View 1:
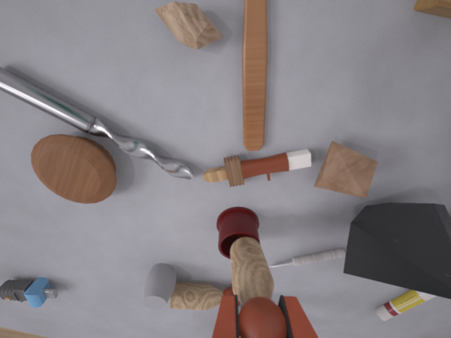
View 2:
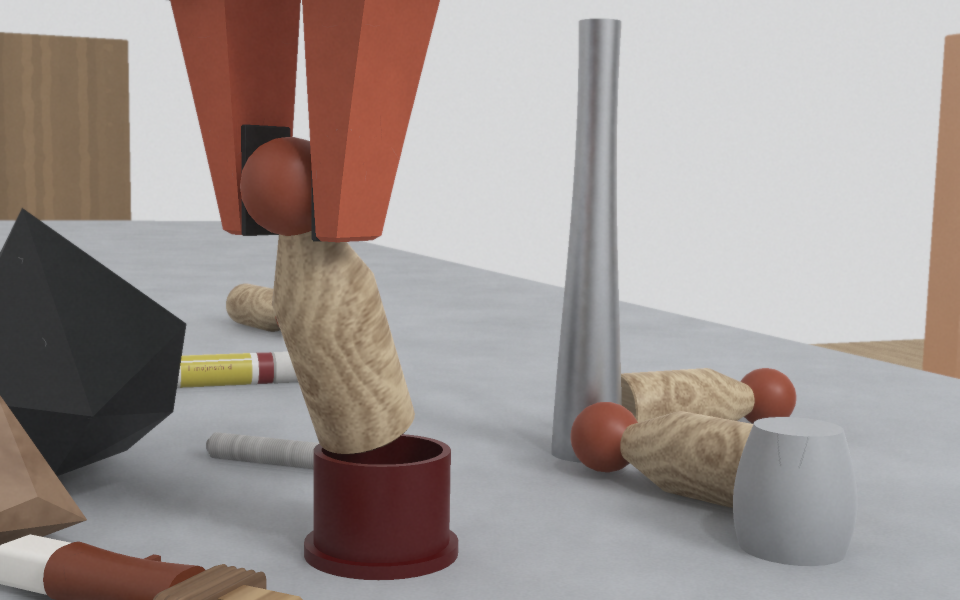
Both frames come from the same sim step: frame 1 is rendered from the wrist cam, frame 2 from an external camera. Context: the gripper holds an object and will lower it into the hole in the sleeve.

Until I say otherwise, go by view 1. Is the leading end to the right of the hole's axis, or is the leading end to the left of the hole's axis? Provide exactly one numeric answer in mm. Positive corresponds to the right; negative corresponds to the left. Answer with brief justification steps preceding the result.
Leading end at [246, 251], hole at [239, 246]
Gap along the axis ≈ 4.2 mm
Pushed straight in, it lands at [245, 246]
Its miss has a component of 6.3 px to the right
Scale that way ≈ 1.42 px/mm
Offset = 6.3 / 1.42 = 4.4 mm
Answer: 4.4

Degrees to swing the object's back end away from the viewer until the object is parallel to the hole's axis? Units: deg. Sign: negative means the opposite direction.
23

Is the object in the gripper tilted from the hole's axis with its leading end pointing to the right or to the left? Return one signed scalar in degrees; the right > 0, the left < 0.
-3
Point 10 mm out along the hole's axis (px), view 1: [240, 259]
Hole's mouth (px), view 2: [382, 449]
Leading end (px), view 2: [367, 427]
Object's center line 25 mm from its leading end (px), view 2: [335, 327]
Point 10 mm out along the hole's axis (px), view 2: [383, 404]
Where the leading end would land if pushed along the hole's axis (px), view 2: [367, 446]
